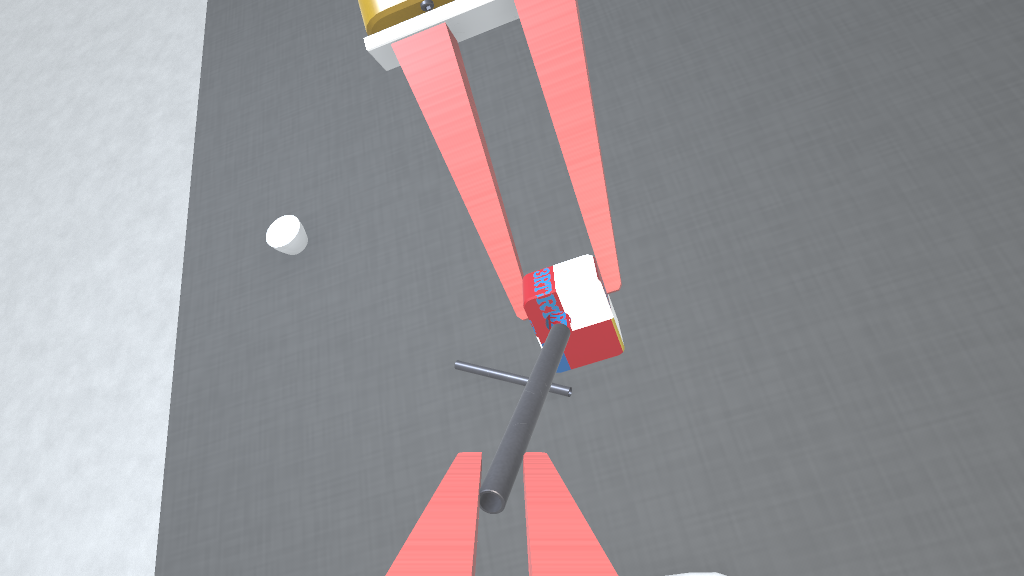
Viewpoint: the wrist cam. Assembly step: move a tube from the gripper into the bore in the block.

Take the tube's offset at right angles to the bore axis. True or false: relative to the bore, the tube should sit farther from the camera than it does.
True
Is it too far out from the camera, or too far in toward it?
Too far in toward the camera, 3.5 mm.
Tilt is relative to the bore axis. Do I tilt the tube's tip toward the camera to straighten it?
Yes.
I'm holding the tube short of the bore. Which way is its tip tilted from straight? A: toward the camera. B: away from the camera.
B
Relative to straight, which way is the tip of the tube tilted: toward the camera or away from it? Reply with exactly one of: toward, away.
away
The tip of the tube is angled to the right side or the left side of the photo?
It is angled to the right side.
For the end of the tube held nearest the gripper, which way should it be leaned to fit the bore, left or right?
right
